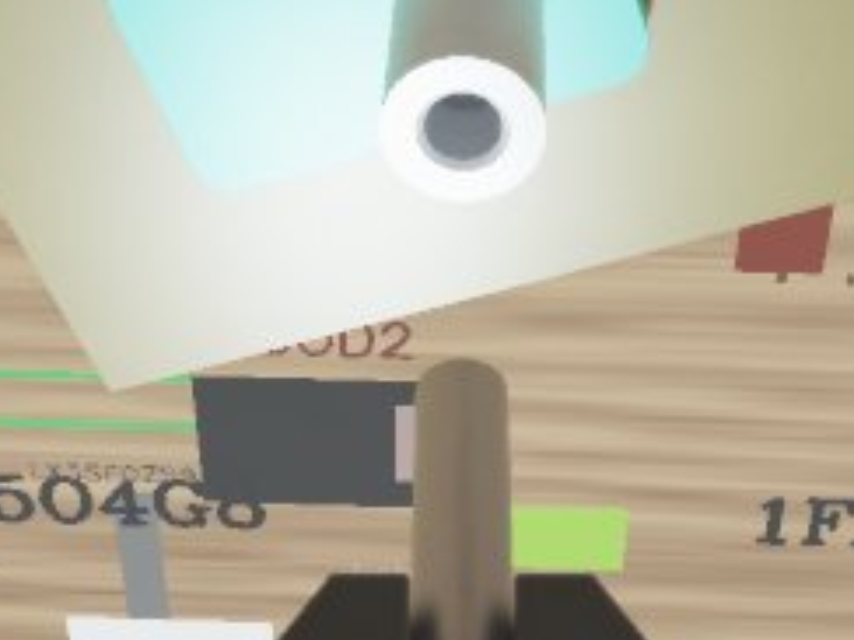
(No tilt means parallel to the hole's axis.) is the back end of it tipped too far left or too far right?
right
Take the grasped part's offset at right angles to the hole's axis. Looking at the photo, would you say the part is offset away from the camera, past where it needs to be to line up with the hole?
No
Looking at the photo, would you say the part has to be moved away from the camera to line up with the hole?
Yes
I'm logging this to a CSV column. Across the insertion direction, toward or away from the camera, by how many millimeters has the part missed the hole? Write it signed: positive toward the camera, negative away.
3
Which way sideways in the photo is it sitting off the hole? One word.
right
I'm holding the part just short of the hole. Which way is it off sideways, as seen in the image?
Right.
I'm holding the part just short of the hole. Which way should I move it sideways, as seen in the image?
Left.
